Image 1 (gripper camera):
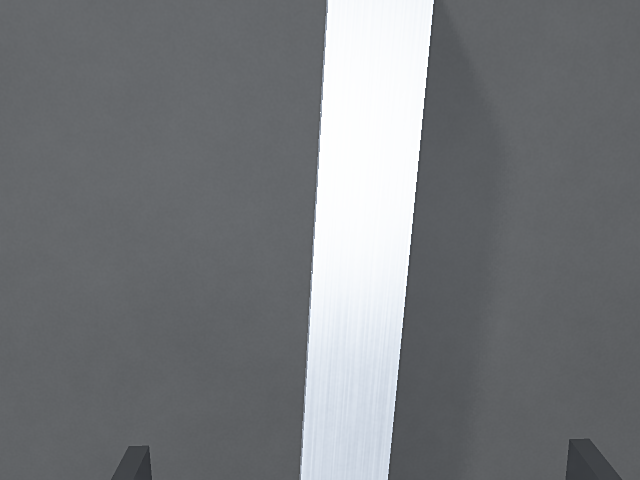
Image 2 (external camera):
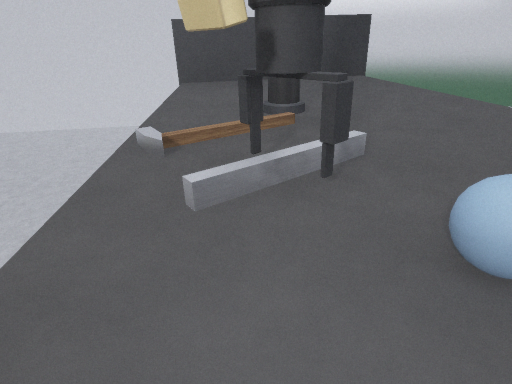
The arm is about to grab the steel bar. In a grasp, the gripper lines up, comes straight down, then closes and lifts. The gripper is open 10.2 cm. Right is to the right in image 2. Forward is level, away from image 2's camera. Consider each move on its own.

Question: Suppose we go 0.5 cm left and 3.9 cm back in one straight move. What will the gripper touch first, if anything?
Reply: Nothing

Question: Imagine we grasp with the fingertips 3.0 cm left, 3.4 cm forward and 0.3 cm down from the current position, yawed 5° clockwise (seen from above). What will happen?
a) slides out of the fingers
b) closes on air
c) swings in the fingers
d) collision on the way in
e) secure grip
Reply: d

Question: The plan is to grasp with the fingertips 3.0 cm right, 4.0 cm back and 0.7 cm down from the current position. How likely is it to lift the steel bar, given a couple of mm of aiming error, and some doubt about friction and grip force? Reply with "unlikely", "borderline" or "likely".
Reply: unlikely

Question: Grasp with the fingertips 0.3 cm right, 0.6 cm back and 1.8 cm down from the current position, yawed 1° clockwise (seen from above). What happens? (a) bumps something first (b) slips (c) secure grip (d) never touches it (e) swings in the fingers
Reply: a

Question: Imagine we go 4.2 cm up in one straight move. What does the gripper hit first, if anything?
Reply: Nothing

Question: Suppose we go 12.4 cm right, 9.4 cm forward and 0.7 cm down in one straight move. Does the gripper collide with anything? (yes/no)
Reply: no

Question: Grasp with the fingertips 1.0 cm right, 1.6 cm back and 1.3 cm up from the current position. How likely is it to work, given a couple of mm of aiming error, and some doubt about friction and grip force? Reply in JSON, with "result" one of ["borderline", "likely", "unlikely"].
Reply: {"result": "borderline"}

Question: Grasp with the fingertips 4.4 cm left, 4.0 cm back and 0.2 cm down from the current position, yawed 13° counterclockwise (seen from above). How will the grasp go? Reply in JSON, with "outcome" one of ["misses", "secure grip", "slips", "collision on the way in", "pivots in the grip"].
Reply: {"outcome": "pivots in the grip"}
